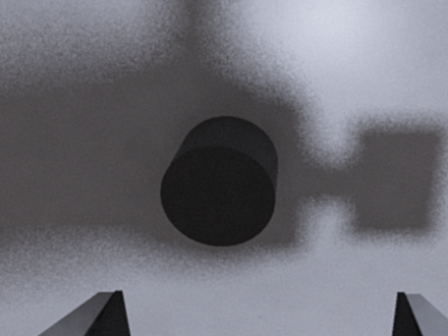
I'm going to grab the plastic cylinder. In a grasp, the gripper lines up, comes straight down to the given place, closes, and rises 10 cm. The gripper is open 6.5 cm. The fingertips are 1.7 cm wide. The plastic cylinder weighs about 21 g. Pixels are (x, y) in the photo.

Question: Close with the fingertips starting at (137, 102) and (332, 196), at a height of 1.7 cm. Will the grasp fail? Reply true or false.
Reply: false
